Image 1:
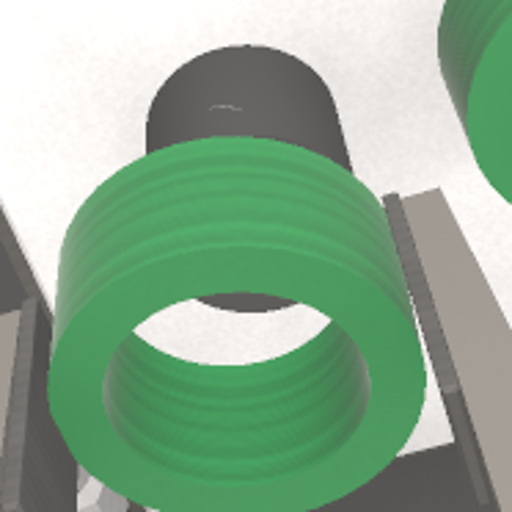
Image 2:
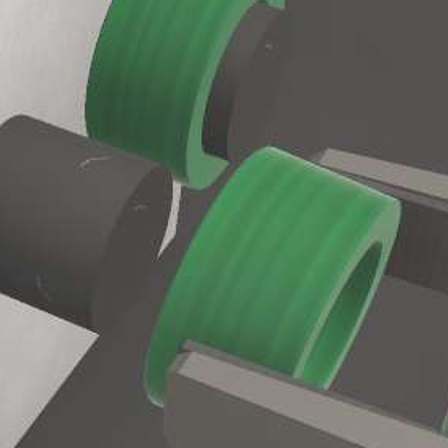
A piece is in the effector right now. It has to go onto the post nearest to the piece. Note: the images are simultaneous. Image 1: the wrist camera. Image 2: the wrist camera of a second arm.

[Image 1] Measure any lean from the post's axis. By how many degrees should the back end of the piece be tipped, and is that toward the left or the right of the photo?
2°, toward the right.
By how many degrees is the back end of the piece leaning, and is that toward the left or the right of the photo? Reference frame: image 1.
2°, toward the left.
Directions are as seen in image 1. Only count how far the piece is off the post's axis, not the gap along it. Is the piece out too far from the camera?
No
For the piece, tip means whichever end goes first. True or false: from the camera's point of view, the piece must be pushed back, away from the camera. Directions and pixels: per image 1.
True
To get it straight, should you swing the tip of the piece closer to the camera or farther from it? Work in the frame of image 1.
farther
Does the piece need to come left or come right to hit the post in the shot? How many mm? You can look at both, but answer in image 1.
Right, 3.5 mm
